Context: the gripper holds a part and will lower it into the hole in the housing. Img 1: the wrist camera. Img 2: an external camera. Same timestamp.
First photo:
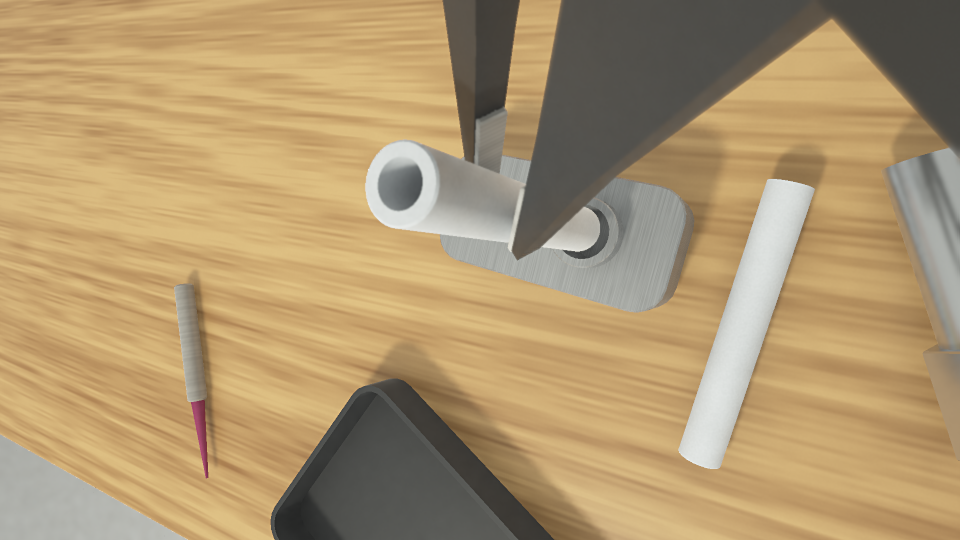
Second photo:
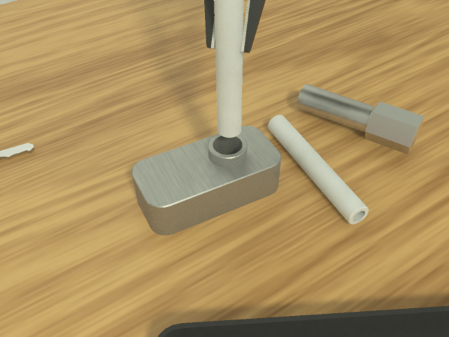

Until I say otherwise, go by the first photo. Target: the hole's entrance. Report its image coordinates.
[582, 231]
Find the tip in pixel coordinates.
[577, 228]
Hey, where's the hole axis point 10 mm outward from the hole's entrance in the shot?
[572, 229]
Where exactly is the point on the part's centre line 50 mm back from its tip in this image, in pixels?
[514, 212]
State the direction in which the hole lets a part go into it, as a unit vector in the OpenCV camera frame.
[0.45, 0.01, 0.89]
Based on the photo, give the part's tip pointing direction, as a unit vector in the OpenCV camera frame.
[0.45, 0.01, 0.89]
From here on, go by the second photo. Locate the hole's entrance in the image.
[227, 144]
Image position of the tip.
[229, 129]
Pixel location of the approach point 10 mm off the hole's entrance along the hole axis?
[227, 131]
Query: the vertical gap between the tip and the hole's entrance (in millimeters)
10 mm
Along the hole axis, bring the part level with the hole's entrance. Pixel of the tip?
[229, 143]
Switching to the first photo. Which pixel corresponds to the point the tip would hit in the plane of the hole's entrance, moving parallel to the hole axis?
[587, 231]
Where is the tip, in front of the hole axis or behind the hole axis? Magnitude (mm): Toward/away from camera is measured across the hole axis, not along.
In front, 2 mm
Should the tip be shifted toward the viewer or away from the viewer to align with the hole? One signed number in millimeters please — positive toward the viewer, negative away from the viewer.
-2
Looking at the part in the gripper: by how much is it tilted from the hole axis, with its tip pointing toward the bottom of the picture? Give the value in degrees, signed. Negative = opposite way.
0
